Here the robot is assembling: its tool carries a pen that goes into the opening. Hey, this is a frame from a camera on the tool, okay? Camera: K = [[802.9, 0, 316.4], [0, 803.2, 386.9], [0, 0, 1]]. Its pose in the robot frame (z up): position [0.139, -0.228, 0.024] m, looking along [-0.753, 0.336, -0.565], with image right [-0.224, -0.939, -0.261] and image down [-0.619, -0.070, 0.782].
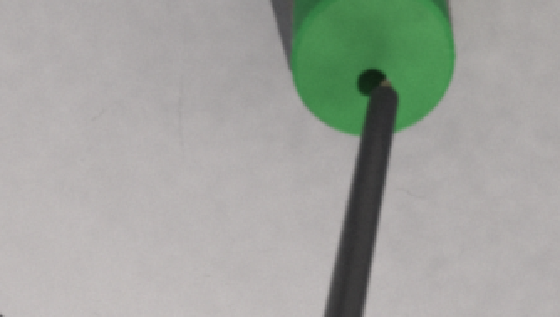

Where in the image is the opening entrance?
(371, 83)
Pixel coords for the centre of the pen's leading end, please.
(387, 79)
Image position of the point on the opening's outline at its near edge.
(370, 69)
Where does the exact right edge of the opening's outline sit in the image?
(387, 81)
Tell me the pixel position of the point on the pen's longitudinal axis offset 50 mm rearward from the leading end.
(362, 213)
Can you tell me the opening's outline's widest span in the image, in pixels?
31 px
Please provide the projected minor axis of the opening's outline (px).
28 px
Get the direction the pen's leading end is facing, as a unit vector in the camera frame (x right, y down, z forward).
[0.15, -0.77, 0.62]
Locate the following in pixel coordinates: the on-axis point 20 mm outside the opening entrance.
(375, 130)
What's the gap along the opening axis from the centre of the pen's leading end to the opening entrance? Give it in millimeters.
7 mm
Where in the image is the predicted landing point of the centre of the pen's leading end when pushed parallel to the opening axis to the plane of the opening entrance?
(386, 64)
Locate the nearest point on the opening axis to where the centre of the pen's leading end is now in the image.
(372, 98)
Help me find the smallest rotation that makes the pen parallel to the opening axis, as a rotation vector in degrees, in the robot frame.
[8, -2, 0]
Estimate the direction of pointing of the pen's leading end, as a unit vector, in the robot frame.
[-0.03, 0.12, -0.99]
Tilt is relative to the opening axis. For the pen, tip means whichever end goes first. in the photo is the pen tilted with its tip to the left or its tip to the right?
right
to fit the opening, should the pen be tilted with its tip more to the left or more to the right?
left
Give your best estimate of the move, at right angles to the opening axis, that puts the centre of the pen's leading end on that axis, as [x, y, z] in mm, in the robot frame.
[-4.0, 4.1, 1.1]
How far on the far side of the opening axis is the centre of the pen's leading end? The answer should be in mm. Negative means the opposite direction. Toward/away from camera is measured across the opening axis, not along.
-4
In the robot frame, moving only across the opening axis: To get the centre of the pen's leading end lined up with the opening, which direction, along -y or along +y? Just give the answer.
+y
